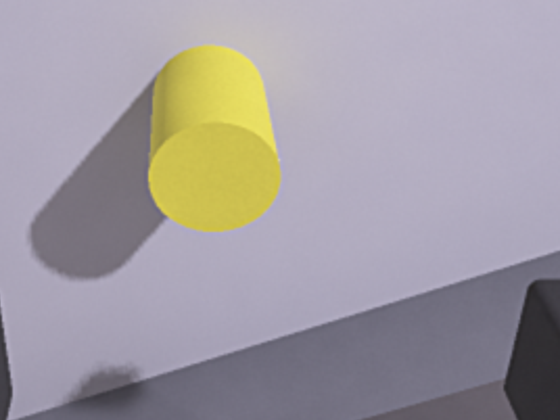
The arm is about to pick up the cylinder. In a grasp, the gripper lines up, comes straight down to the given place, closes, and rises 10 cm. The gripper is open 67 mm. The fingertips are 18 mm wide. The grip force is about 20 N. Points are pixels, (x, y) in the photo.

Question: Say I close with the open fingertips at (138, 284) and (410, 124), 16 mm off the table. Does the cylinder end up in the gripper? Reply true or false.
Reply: false
